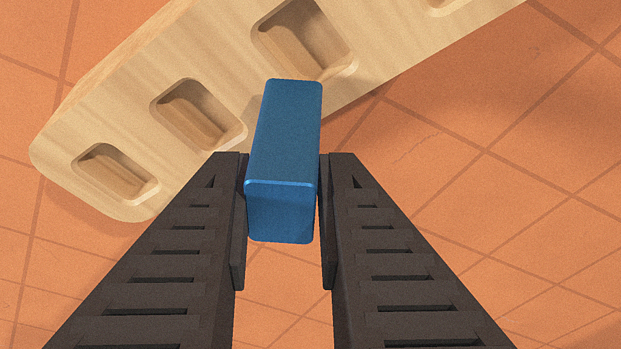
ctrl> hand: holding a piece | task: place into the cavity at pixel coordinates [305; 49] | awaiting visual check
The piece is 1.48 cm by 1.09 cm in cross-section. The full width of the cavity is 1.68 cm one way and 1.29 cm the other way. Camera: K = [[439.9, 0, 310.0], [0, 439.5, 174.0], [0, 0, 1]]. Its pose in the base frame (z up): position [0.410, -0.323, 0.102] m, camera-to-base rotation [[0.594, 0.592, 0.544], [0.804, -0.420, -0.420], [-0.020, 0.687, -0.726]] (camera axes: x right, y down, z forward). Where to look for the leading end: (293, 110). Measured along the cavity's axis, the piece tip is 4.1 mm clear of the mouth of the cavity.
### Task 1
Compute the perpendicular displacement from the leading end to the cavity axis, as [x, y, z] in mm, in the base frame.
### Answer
[-7.5, 8.6, 0.0]

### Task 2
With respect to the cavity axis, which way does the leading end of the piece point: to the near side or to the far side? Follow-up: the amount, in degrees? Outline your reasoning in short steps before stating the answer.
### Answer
Leading end at (293, 110)
20 mm back along its center line: (284, 182)
If it were straight, that would be at (287, 180)
The difference has a component of 2.1 px to the far side
At about 4.27 px/mm, that's 2.1 / 4.27 = 0.5 mm
Its tail end leans asin(0.5 / 20) = 1° that way, so its leading end points to the near side
So: Near side, 1°

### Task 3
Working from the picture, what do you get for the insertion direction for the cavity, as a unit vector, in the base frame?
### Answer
[0.00, 0.00, -1.00]

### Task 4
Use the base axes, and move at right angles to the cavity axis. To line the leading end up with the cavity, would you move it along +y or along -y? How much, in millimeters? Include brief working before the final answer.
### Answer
Move right ≈ 1.5 mm, along [0.66, 0.75, 0.00]
Move to the far side ≈ -11.3 mm, along [0.75, -0.66, 0.00]
y: 1.5 × 0.75 + -11.3 × -0.66 = 8.6 mm
So: +y, 8.6 mm

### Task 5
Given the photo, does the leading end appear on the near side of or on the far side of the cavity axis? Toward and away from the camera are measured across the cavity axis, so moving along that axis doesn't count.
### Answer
Far side

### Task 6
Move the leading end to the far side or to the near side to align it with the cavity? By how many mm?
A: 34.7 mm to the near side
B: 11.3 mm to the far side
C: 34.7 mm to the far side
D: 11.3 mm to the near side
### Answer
D

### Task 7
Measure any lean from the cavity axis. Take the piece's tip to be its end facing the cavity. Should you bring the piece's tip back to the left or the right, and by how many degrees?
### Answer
The left, 2°

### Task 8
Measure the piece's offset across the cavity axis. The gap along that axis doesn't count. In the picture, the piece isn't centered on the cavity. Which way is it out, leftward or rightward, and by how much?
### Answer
Leftward, 1.5 mm

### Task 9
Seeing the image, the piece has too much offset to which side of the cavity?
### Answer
The left

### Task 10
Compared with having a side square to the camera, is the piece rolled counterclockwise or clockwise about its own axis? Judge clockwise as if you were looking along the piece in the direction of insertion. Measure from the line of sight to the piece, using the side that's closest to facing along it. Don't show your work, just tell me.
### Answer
Counterclockwise

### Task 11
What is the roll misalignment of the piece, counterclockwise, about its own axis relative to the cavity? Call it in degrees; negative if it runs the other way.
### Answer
-39

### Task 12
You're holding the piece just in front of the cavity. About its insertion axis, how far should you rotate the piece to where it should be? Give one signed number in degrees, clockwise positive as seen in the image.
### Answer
-39°
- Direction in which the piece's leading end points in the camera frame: [0.05, -0.70, 0.71]
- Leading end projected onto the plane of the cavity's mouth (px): (294, 98)
